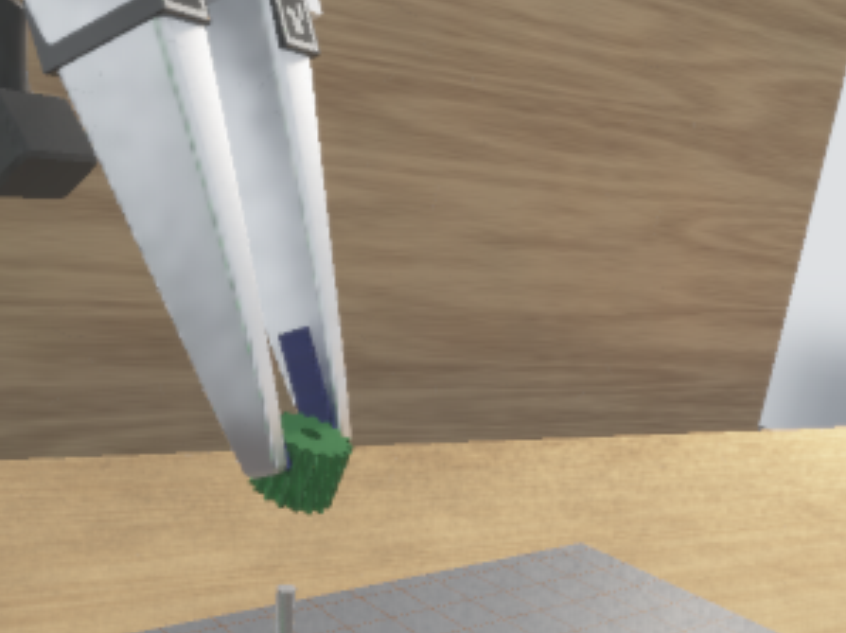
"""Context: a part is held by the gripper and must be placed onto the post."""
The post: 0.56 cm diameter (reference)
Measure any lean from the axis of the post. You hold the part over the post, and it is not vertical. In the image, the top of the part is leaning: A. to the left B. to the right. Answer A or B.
B
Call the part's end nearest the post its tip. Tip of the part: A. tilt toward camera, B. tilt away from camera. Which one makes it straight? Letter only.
A
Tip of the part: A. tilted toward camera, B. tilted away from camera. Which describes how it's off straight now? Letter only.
B
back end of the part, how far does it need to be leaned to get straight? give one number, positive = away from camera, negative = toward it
+9°
